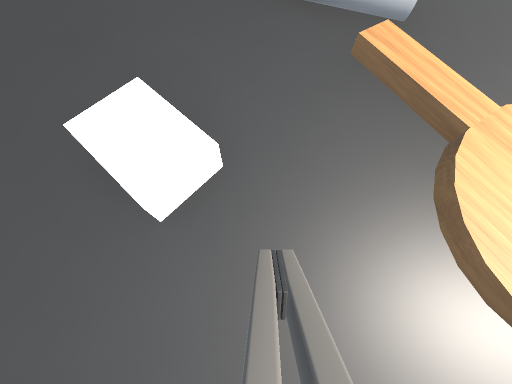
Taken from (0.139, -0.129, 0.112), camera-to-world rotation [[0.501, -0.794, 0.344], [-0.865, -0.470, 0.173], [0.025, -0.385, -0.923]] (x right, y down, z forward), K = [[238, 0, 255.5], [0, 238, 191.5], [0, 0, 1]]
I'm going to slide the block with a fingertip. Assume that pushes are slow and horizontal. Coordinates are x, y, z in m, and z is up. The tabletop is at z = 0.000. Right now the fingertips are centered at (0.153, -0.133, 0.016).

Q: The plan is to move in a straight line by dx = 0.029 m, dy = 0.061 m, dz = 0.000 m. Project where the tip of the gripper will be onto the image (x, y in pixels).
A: (191, 141)

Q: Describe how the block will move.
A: It slides, and turns counterclockwise by about 20° (seen from above).
